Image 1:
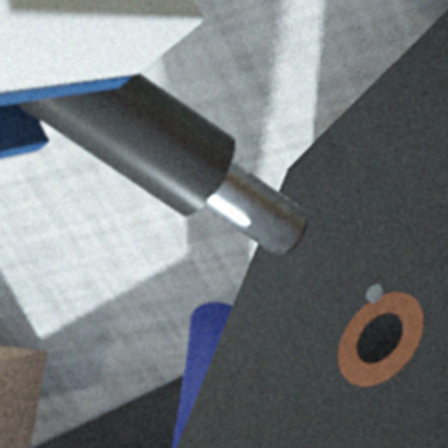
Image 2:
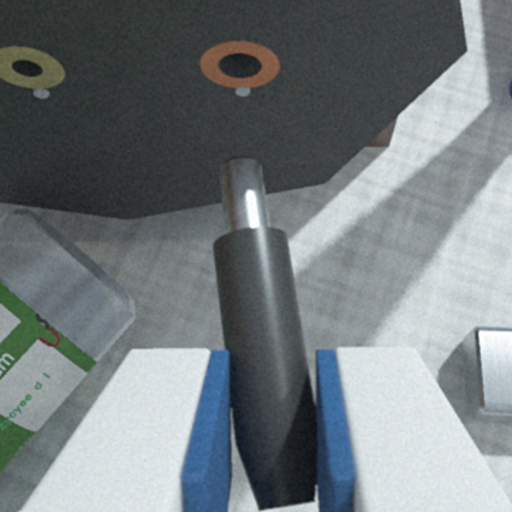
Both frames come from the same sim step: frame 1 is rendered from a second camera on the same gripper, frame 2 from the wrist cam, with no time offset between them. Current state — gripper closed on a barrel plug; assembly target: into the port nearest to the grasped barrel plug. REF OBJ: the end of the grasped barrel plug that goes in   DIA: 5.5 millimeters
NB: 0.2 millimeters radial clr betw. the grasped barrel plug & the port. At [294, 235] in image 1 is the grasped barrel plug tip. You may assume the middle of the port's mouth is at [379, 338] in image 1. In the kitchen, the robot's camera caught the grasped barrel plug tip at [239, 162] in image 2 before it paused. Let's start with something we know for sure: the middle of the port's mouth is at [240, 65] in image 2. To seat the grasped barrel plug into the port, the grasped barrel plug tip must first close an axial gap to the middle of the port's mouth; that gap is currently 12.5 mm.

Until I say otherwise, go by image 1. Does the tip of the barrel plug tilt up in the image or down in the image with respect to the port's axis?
up

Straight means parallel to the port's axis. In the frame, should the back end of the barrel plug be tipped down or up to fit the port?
up

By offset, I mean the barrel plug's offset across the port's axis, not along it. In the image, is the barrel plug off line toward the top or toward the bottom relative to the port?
Toward the top

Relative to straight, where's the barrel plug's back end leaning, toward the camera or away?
It's leaning away from the camera.

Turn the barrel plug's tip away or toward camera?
away

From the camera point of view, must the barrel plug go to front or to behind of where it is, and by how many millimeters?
To front, 3 mm

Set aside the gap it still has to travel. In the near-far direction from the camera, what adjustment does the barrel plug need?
Move it nearer the camera.

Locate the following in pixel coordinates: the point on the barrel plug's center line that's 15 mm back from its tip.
[174, 153]

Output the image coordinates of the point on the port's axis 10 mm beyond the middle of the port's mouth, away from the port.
[310, 277]

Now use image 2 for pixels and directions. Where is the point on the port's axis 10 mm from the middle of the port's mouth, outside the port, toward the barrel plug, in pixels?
[238, 132]

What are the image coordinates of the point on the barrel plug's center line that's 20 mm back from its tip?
[260, 312]

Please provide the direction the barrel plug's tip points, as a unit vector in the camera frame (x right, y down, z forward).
[-0.15, -0.90, 0.40]

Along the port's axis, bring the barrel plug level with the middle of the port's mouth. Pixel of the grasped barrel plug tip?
[240, 81]

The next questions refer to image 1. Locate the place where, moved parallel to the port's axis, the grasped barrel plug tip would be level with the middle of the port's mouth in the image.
[378, 309]

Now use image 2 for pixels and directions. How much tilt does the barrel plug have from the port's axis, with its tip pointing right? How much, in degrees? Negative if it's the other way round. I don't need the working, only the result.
-8

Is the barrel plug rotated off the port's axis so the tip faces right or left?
left
